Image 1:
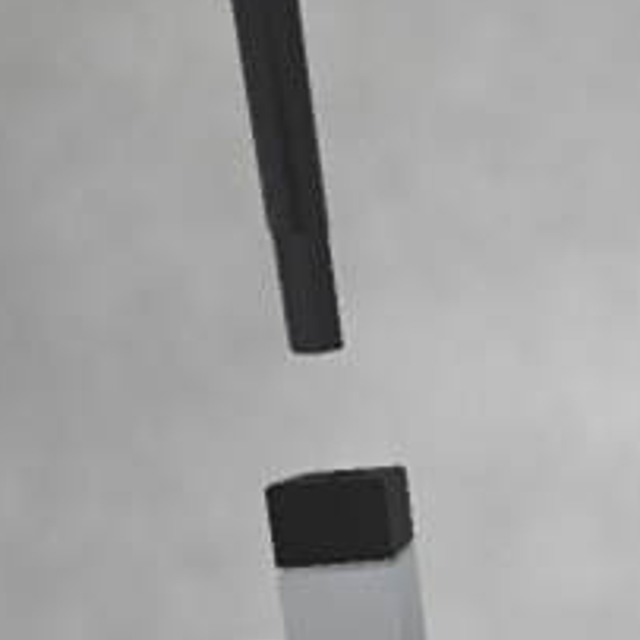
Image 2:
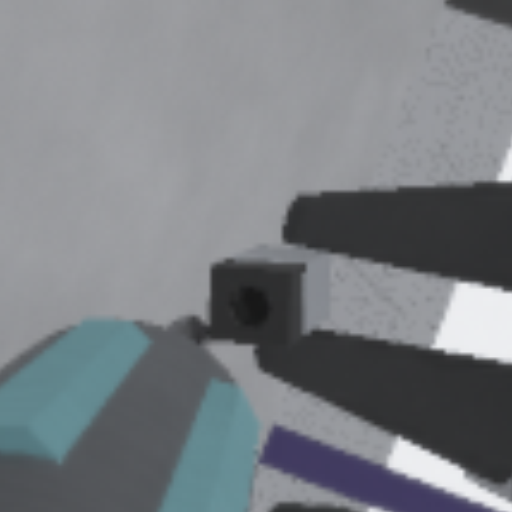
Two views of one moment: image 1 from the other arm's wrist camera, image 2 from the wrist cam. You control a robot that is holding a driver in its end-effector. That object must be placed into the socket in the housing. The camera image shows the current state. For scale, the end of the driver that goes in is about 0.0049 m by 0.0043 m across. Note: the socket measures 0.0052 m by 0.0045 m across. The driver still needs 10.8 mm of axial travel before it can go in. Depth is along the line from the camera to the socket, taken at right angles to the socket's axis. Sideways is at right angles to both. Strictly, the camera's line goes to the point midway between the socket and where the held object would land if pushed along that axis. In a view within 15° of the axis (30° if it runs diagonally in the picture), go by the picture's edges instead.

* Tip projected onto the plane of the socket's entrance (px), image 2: (217, 318)
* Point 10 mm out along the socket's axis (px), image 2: (225, 321)
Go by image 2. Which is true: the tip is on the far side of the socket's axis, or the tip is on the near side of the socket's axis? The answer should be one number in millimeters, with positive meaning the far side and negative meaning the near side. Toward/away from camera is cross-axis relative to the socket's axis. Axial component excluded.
4
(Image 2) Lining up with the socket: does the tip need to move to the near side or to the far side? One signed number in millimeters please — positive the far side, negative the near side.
-4
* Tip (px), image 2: (189, 334)
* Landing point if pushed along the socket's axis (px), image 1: (332, 471)
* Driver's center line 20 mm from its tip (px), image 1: (279, 99)
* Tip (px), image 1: (316, 350)
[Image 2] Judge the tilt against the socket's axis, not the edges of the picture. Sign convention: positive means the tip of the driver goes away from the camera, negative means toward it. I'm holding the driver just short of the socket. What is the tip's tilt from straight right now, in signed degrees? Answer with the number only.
12
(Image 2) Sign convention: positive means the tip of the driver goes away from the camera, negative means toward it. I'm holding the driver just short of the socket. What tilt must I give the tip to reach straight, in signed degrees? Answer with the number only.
-12
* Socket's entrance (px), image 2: (249, 307)
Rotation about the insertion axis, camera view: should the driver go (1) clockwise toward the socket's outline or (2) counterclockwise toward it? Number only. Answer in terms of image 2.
1
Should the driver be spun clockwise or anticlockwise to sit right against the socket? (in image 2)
clockwise
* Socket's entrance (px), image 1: (340, 474)
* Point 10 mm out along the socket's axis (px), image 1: (325, 356)
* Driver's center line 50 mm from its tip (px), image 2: (130, 434)
